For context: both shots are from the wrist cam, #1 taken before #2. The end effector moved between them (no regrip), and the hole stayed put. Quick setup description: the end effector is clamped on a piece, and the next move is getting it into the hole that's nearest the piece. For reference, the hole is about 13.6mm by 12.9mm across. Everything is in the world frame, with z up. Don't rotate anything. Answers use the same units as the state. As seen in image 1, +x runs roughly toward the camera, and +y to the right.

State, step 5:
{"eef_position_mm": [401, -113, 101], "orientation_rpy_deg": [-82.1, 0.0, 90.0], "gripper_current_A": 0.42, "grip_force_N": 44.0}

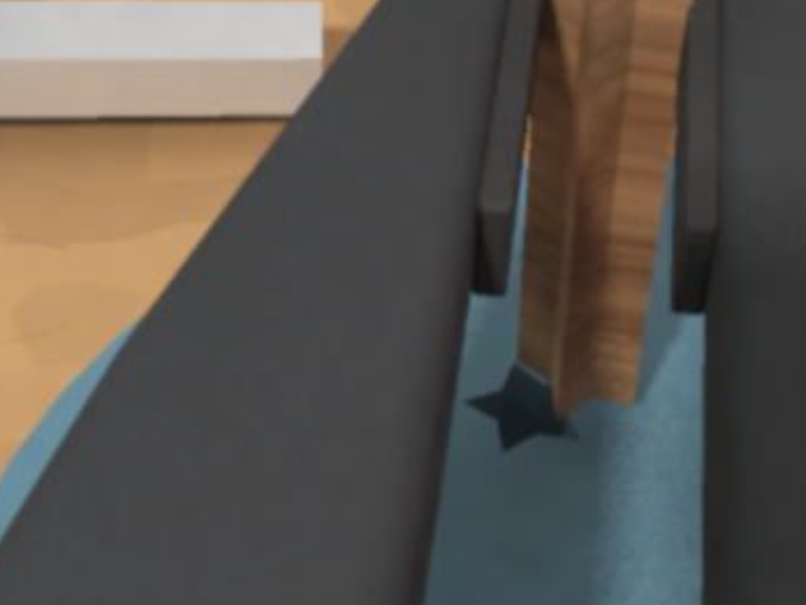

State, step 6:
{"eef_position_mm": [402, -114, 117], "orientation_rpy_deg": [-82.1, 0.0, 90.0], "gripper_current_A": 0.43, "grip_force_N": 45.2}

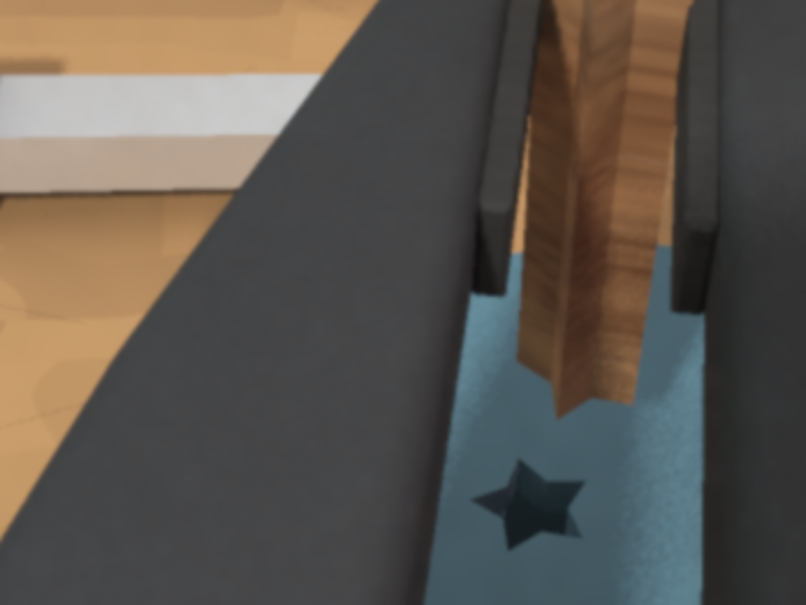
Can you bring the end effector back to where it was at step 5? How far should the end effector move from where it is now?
[-1, 1, -16]

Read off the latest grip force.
45.2 N

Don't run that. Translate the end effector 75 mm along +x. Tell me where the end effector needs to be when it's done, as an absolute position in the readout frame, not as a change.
[477, -114, 117]
